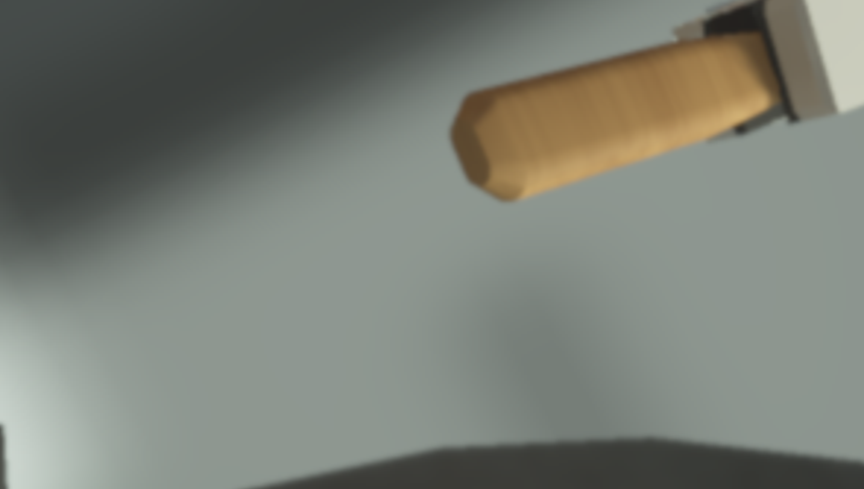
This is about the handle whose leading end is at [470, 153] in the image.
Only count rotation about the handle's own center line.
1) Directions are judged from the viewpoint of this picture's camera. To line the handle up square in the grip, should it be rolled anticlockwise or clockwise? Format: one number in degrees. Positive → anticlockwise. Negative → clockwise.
-11
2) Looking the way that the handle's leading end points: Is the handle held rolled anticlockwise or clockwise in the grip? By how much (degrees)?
clockwise, 11°
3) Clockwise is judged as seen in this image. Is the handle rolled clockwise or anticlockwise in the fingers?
anticlockwise
